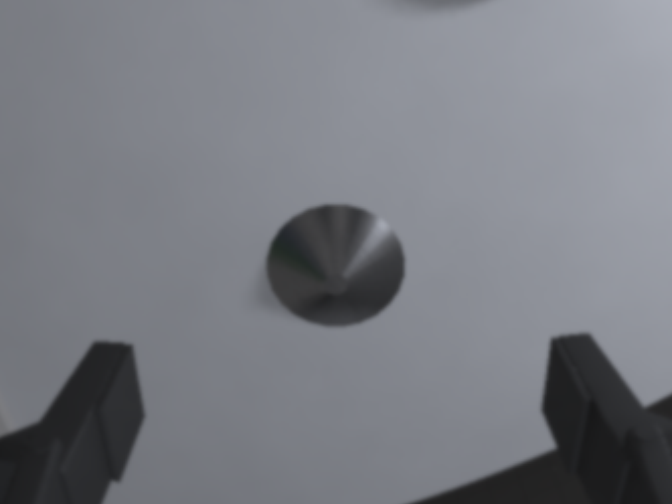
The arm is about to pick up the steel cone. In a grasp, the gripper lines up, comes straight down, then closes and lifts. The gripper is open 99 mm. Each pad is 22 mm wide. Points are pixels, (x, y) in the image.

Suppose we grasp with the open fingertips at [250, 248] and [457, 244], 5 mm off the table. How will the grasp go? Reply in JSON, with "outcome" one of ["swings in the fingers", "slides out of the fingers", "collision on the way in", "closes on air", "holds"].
{"outcome": "slides out of the fingers"}
